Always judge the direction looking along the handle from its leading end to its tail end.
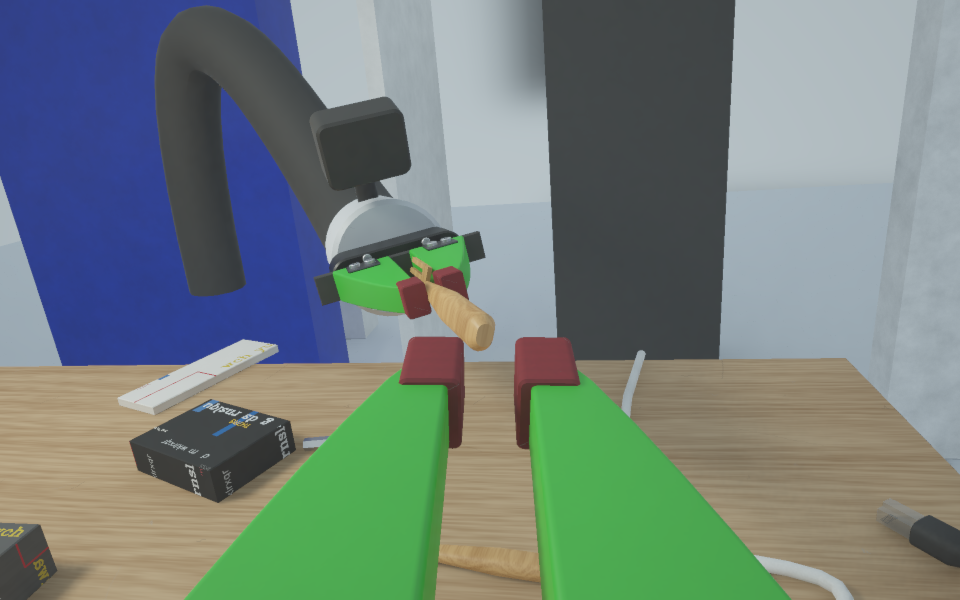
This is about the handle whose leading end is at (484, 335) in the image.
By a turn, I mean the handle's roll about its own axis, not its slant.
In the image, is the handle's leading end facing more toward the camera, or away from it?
Toward
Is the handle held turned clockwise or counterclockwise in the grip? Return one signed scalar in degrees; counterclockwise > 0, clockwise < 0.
-25
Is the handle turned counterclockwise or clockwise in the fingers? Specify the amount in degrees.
Clockwise, 25°
